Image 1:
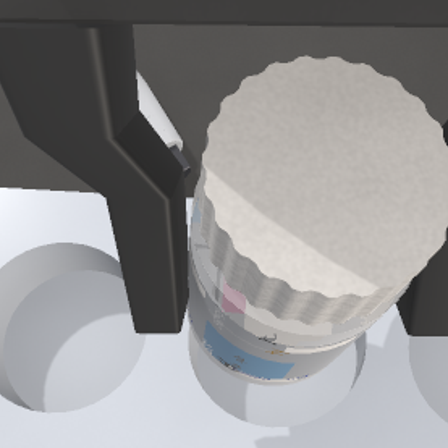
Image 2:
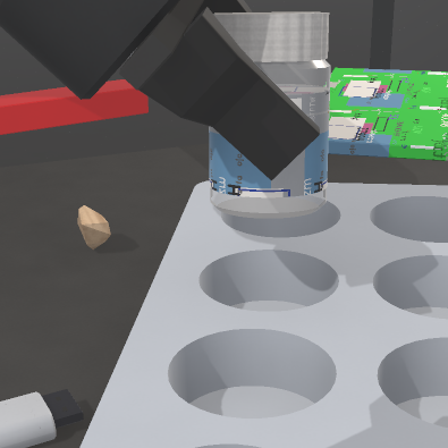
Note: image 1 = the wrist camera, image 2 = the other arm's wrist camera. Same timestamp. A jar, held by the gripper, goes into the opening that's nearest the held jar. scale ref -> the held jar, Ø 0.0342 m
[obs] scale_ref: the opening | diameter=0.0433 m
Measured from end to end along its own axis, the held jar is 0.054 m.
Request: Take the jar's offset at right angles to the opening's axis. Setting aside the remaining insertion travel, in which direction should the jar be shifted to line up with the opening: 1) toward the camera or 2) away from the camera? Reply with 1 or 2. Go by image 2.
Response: 2

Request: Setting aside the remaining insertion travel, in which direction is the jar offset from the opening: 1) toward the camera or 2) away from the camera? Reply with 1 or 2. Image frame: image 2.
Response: 1

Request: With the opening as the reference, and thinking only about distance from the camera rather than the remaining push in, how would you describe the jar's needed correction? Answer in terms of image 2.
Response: Further from the camera

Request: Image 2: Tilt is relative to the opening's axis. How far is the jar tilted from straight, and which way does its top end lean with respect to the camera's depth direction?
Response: 8.9 degrees, top end away from the camera

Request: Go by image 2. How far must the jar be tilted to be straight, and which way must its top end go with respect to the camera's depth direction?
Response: 8.9 degrees, top end toward the camera

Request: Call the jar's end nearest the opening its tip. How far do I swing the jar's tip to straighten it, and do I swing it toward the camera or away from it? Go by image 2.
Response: 8.9°, away from the camera
